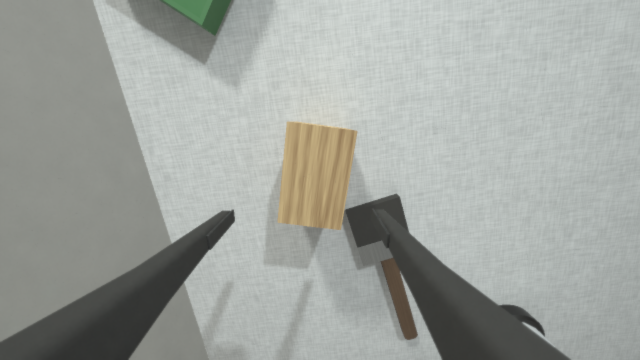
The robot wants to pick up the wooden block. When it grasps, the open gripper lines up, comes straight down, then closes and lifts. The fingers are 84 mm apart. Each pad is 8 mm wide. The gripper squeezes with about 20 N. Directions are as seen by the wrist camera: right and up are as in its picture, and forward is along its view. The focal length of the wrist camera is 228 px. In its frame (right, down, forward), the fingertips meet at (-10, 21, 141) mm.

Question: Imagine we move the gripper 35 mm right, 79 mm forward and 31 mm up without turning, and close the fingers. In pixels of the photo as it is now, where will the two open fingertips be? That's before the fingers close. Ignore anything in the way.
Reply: (302, 170) and (389, 169)

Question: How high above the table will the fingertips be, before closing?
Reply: 37 mm

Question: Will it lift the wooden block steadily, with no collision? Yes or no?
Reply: No

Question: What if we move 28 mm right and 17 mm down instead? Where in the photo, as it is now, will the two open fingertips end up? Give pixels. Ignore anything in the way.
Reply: (280, 242) and (416, 241)

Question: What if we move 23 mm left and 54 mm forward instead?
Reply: (231, 205) and (330, 204)

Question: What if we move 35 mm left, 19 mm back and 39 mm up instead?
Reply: (156, 147) and (314, 146)

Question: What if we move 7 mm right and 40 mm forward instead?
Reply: (262, 207) and (368, 206)

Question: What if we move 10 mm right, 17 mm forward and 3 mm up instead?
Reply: (258, 206) and (379, 205)

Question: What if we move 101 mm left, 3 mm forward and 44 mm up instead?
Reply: (75, 144) and (209, 143)

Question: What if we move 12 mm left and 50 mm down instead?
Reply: (215, 296) and (352, 295)

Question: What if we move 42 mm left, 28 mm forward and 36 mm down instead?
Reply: (191, 258) and (305, 257)
